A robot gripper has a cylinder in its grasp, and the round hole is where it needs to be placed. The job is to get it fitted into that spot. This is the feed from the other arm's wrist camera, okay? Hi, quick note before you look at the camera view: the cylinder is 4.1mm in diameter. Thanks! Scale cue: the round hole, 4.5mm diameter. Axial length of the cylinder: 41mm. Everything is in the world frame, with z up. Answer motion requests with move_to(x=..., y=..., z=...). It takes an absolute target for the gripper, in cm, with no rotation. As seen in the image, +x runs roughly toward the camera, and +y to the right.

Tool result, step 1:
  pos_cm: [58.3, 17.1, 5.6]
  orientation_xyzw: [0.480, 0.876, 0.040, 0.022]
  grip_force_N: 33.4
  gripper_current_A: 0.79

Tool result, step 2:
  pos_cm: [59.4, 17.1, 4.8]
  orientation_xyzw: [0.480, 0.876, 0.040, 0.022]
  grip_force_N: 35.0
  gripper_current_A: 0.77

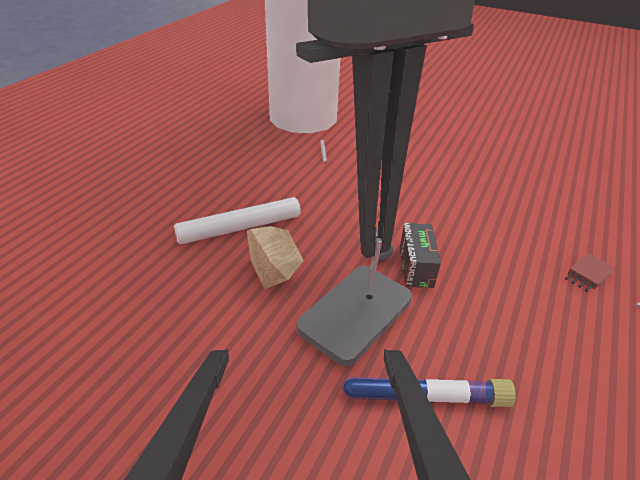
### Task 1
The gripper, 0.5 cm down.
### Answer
move_to(x=59.4, y=17.1, z=4.3)
